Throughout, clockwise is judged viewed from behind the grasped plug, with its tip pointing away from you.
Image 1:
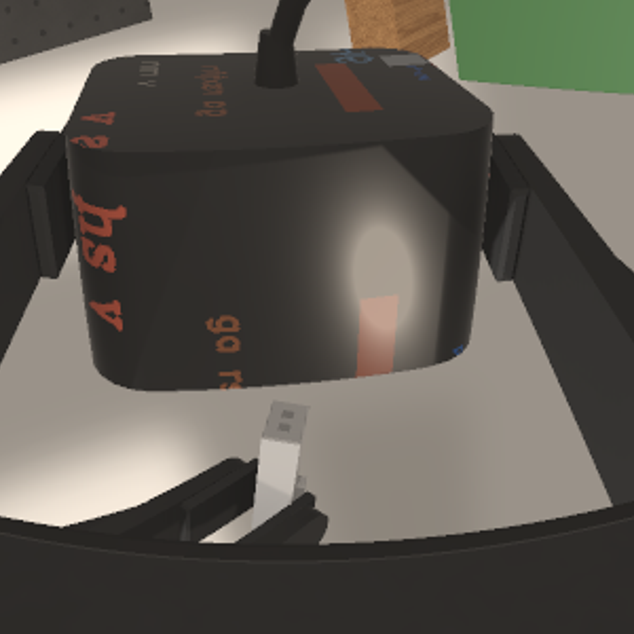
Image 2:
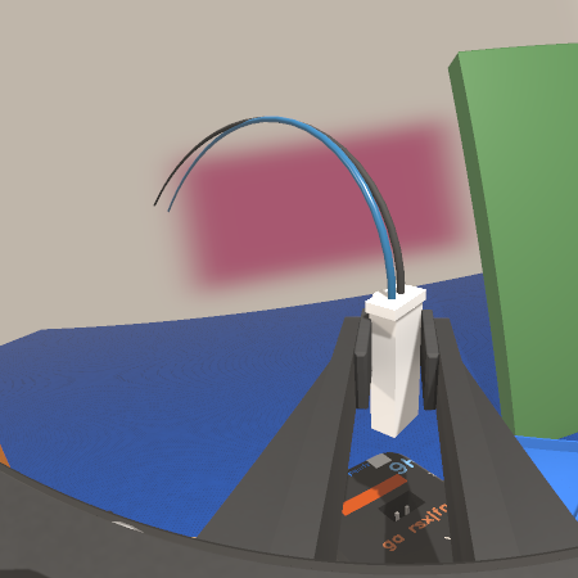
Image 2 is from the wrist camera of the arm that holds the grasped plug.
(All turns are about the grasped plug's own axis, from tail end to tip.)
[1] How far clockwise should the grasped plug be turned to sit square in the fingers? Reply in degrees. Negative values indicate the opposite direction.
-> -32

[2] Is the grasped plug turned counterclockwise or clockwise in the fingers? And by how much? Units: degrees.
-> Clockwise, 32 degrees
